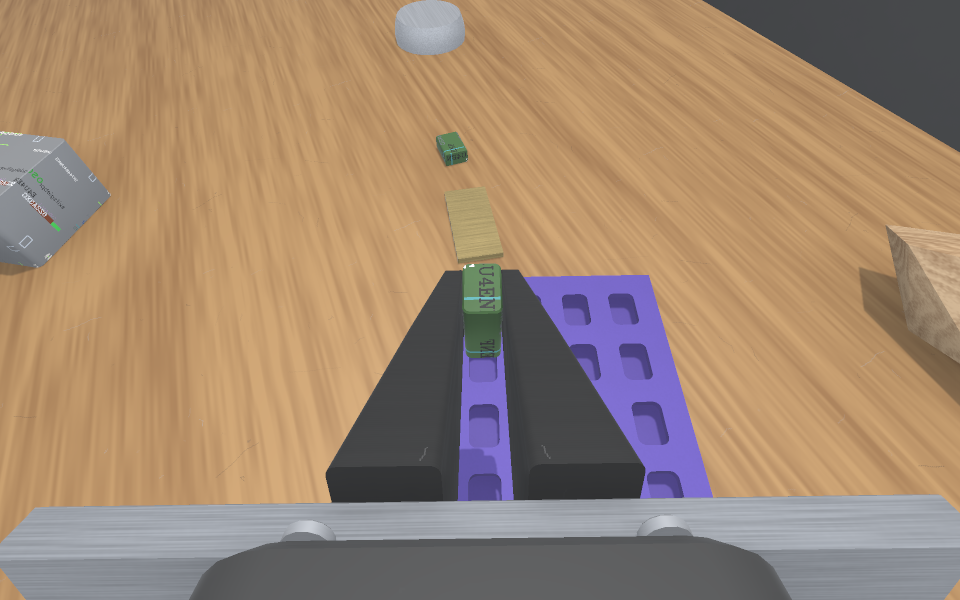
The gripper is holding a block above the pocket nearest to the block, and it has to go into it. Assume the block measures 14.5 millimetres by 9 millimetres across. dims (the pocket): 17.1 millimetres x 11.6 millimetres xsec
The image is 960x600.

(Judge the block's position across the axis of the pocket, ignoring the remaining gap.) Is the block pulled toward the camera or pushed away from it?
pulled

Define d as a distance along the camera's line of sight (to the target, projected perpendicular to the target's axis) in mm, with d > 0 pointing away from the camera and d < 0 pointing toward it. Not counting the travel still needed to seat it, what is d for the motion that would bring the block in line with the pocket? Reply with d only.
1.1

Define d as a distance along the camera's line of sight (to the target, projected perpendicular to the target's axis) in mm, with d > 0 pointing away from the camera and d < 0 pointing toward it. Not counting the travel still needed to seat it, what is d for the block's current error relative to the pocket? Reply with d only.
-1.1
